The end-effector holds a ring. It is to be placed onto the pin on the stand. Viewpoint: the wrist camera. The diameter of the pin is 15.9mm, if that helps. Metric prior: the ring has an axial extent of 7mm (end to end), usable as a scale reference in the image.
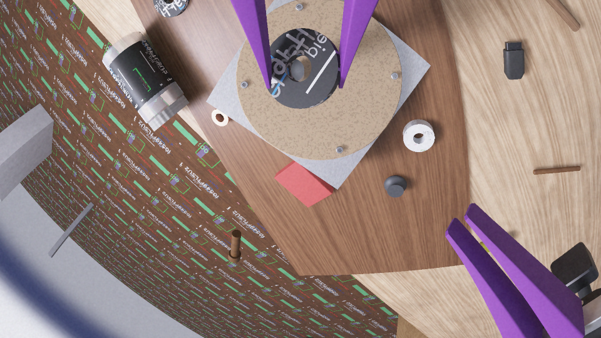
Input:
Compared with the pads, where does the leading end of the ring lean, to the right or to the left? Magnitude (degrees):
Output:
25 degrees right
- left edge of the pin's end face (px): (279, 70)
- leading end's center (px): (303, 69)

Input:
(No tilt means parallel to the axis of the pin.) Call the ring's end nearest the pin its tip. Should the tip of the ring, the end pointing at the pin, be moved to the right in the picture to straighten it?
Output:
No

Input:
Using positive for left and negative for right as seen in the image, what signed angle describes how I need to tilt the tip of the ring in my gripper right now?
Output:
25°
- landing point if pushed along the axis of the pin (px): (303, 70)
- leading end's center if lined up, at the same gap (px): (291, 69)

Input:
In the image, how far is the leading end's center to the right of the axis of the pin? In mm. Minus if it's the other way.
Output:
7.4
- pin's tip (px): (291, 70)
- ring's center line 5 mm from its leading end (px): (299, 68)

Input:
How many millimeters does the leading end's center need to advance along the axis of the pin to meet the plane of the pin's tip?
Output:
Can't tell exactly when looking along the axis: roughly 0 to 16 mm. A side view would help.
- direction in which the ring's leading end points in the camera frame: [0.42, -0.25, 0.87]
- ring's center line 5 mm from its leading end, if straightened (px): (303, 68)
